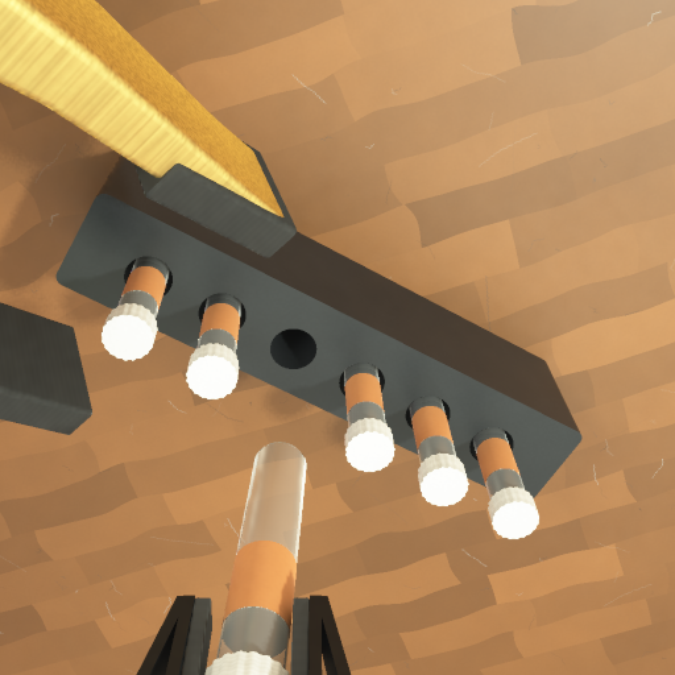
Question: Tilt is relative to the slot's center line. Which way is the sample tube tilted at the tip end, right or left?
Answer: Right
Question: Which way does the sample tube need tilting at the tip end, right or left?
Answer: Left
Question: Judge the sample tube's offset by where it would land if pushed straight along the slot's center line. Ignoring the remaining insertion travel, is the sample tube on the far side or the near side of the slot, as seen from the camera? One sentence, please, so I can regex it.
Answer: It is on the near side.
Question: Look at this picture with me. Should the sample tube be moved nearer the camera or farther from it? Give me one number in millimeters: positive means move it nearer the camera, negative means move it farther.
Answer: -20.4 mm
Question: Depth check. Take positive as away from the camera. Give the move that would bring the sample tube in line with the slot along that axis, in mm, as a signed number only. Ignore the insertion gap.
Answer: +20.4
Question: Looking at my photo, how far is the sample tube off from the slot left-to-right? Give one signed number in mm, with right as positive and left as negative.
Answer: -2.2 mm
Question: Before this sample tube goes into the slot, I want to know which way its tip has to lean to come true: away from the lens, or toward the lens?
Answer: Toward the lens
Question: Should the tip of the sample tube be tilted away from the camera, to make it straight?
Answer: No
